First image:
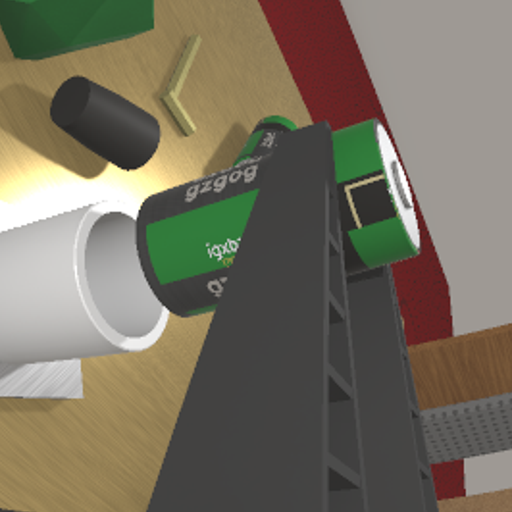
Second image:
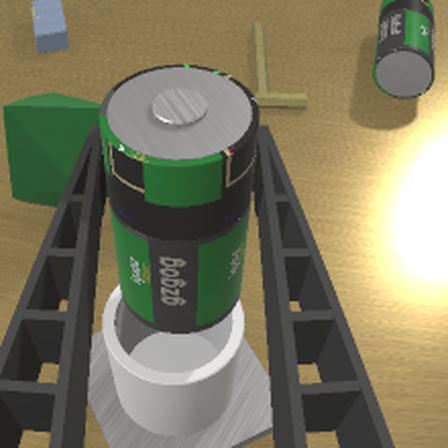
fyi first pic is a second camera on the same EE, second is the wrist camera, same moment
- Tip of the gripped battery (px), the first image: (172, 255)
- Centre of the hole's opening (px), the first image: (127, 274)
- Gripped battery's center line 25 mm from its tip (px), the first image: (258, 229)
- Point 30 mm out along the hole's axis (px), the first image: (226, 251)
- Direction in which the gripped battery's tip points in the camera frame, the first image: [-0.93, 0.31, 0.20]
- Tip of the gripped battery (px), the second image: (180, 283)
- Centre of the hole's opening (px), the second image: (173, 319)
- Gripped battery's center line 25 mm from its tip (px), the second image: (180, 224)
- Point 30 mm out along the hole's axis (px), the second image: (172, 262)
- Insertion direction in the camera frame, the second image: [0.00, 0.74, 0.67]
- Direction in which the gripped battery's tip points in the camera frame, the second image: [0.00, 0.78, 0.62]
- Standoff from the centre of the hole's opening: 12.0 mm
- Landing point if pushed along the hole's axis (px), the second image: (180, 304)
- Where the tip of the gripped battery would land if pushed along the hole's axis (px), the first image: (136, 263)
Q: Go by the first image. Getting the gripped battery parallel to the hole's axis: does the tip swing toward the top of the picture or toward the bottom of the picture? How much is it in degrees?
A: 3° up
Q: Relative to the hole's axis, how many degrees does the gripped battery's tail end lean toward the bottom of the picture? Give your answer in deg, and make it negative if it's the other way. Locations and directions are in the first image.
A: -3
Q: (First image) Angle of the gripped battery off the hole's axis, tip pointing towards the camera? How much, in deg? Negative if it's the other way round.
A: 2
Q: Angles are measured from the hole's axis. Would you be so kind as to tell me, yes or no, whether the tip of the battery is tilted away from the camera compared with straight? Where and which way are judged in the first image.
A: No
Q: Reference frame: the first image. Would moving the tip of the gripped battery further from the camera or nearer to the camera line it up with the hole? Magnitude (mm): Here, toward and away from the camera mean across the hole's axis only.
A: 4.9 mm nearer
